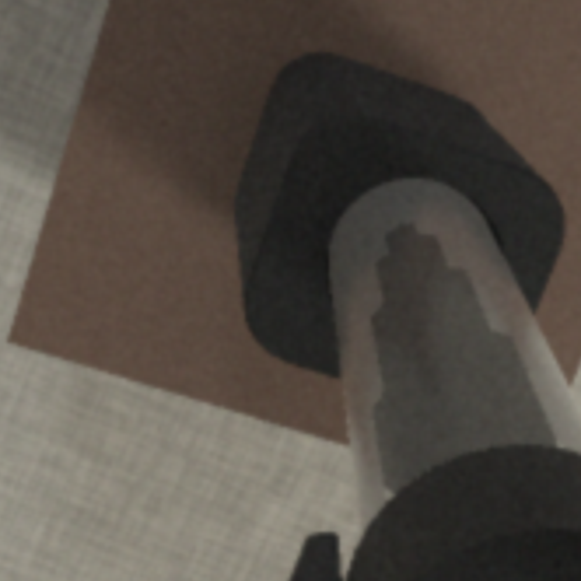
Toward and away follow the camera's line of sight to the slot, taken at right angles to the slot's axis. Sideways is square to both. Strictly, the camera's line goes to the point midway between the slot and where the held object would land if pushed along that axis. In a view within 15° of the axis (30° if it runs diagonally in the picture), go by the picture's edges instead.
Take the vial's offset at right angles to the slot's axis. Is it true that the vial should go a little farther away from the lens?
Yes
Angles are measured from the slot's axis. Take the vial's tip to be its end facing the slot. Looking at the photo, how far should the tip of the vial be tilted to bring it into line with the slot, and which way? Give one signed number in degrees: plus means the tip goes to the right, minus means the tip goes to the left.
-2.5°
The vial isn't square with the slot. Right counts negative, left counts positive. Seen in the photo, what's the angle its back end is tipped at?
2.5°
